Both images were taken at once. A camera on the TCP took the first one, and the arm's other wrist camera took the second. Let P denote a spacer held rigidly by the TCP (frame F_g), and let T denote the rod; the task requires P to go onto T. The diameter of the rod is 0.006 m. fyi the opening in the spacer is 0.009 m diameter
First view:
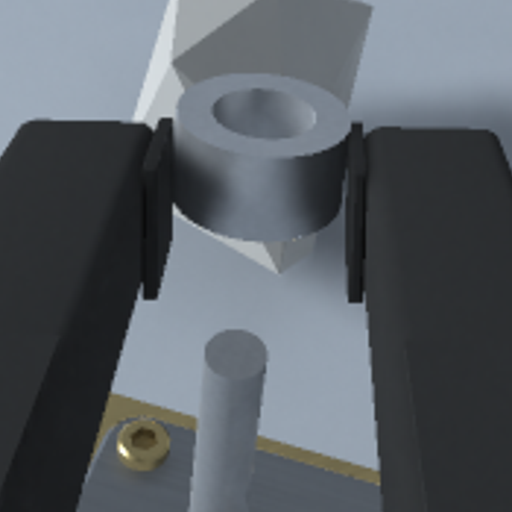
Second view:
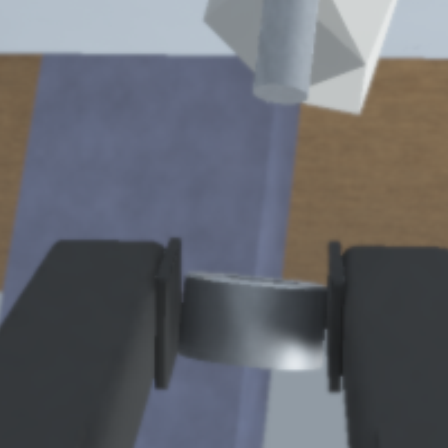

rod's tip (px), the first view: (236, 354)
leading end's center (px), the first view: (255, 197)
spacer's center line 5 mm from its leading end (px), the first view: (260, 147)
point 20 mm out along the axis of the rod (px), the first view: (252, 206)
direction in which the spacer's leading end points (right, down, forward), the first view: [-0.12, 0.90, 0.42]
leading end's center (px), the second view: (257, 279)
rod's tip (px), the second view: (280, 94)
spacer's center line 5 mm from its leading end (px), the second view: (252, 327)
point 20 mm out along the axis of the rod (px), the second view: (260, 274)
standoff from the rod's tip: 20.4 mm
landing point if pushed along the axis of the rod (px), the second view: (278, 96)
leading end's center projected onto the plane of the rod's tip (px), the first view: (238, 347)
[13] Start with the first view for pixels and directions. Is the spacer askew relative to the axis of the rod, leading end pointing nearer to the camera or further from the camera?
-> nearer
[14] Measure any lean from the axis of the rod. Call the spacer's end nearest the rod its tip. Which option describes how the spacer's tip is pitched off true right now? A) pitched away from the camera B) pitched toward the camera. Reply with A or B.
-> B
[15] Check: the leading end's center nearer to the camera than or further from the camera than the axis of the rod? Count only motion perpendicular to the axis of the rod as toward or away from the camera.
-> further
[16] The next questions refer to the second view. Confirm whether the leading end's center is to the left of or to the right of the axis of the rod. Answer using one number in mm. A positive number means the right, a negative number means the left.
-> -0.2
